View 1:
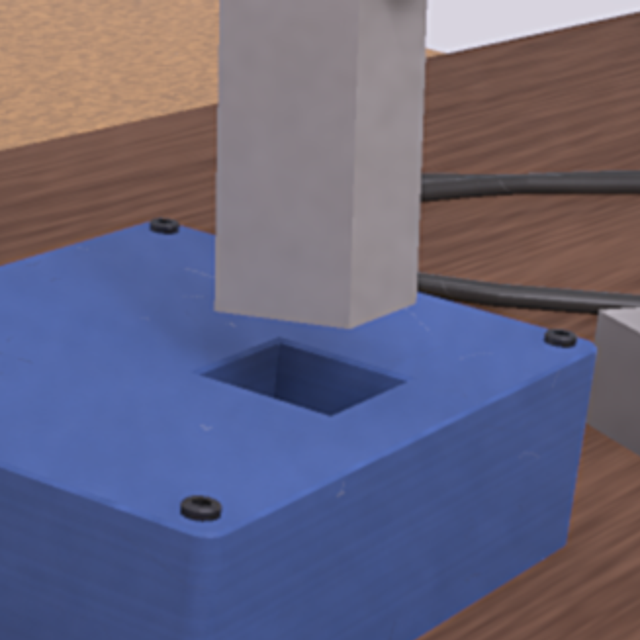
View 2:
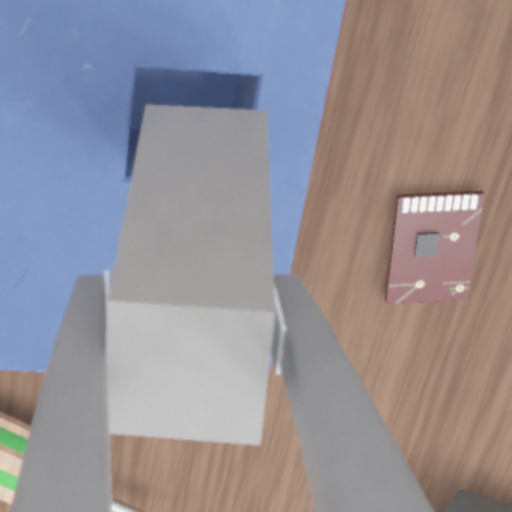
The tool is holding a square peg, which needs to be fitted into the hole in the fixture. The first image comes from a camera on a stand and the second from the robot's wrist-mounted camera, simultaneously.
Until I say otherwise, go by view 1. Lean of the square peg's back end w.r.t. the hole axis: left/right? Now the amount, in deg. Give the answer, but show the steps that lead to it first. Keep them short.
Tip at (316, 307)
30 mm back along its center line: (321, 106)
If it were straight, that would be at (339, 110)
The difference has a component of 17.9 px left
At about 6.86 px/mm, that's 17.9 / 6.86 = 2.6 mm
Its back end leans asin(2.6 / 30) = 5° that way, so its tip points right
So: 5 degrees left

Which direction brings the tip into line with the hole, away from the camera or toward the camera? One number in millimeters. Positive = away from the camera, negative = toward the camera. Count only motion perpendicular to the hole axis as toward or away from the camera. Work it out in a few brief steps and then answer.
View 1: tip at (316, 307), hole at (303, 375)
View 2: tip at (202, 163), hole at (190, 129)
Let g be the gap along the axis, d the offset away from view 1's camera, and s the offset to the right in view 1
s ≈ 0.7 mm
In view 1 it looks 10.3 mm out along the axis: 0.95 g + 0.32 d = 10.3
In view 2 it looks 6.7 mm out along the axis: 0.44 g - 0.87 d - 0.21 s = 6.7
Solving: g = 11.5 mm, d = -2.0 mm
So: 2.0

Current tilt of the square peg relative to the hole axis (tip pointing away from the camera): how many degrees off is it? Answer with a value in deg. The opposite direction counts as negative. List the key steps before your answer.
Tip at (316, 307)
30 mm back along its center line: (321, 106)
If it were straight, that would be at (339, 110)
The difference has a component of 4.6 px away from the camera
At about 1.53 px/mm, that's 4.6 / 1.53 = 3.0 mm
Its back end leans asin(3.0 / 30) = 6° that way, so its tip points toward the camera
So: -6

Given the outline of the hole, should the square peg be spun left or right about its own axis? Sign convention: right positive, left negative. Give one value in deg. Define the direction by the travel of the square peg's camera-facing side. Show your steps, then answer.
Across its tip, its midline runs from (251, 298) to (383, 315)
Matched to the hole, that would run from (253, 298) to (381, 316)
So it's rolled about 4° right
So: -4
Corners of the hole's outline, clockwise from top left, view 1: (195, 372), (280, 338), (410, 377), (329, 414)
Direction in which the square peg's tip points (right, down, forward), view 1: [-0.02, 0.96, 0.26]
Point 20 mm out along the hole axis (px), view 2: (198, 177)
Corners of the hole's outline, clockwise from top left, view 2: (135, 68), (259, 76), (241, 186), (124, 179)
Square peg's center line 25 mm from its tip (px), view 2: (197, 223)
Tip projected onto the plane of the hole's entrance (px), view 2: (197, 136)
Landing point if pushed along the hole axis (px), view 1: (308, 379)
